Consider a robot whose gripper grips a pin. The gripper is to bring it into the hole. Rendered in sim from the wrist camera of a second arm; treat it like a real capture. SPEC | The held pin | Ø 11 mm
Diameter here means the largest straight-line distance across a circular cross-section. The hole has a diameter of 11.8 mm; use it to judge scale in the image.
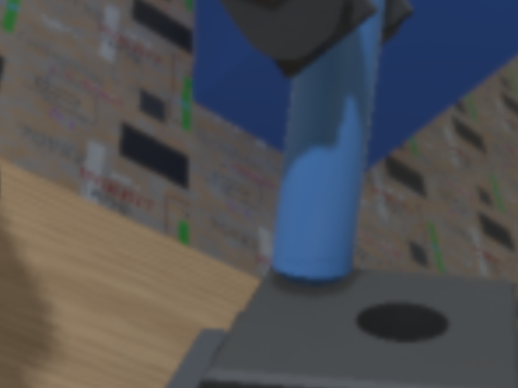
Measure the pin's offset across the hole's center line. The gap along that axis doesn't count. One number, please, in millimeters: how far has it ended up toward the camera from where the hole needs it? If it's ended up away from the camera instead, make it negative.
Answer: -11.3 mm
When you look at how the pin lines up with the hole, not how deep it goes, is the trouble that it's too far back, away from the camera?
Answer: Yes
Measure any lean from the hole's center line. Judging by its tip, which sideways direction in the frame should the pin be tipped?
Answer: Right
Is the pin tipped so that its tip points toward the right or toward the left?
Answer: Its tip points toward the left.
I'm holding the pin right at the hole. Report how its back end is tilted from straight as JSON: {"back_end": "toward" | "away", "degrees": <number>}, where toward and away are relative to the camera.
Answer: {"back_end": "away", "degrees": 5}
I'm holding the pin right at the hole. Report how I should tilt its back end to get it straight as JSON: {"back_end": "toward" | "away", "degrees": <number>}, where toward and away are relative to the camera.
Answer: {"back_end": "toward", "degrees": 5}
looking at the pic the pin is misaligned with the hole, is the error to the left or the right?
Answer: to the left
